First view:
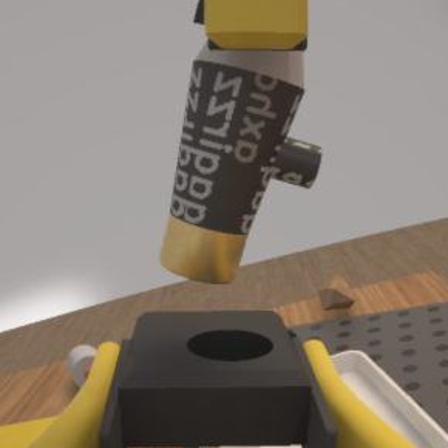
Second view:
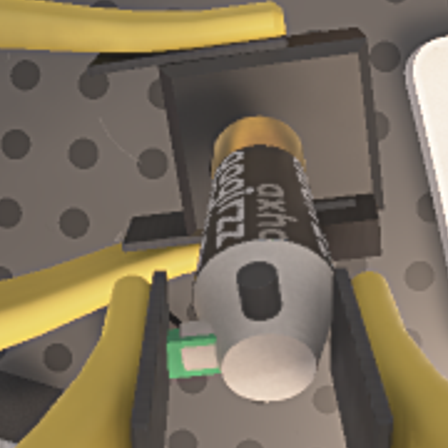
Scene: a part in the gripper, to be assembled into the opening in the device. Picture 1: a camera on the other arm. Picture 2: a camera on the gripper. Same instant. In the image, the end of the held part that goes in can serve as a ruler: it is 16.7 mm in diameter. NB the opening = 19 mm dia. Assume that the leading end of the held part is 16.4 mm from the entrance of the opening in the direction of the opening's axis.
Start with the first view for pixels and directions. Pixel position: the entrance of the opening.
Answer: (229, 344)
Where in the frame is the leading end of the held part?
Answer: (196, 269)
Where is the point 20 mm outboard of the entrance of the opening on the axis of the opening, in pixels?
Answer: (230, 253)
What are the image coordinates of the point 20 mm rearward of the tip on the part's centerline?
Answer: (221, 177)
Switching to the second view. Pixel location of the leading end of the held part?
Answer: (258, 153)
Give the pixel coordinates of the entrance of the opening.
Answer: (254, 163)
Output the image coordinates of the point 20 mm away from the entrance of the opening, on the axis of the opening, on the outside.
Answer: (258, 195)
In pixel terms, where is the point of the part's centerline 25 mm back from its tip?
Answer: (262, 232)
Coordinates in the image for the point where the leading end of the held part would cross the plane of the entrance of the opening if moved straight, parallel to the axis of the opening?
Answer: (254, 129)
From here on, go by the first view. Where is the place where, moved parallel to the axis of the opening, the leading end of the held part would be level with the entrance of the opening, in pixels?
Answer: (197, 343)
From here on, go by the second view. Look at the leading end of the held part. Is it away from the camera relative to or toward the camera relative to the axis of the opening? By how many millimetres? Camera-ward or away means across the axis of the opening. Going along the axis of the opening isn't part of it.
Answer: toward, 7.1 mm
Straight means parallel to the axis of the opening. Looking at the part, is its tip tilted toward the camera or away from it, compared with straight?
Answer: toward
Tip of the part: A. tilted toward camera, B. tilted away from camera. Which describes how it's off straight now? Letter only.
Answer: A
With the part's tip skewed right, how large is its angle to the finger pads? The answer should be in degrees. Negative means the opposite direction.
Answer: 1
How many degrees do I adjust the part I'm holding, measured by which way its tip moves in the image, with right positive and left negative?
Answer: -3°
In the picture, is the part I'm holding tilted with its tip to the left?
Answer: No
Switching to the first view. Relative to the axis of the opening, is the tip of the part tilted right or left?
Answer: left
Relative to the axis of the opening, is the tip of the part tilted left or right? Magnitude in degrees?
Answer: left, 15 degrees
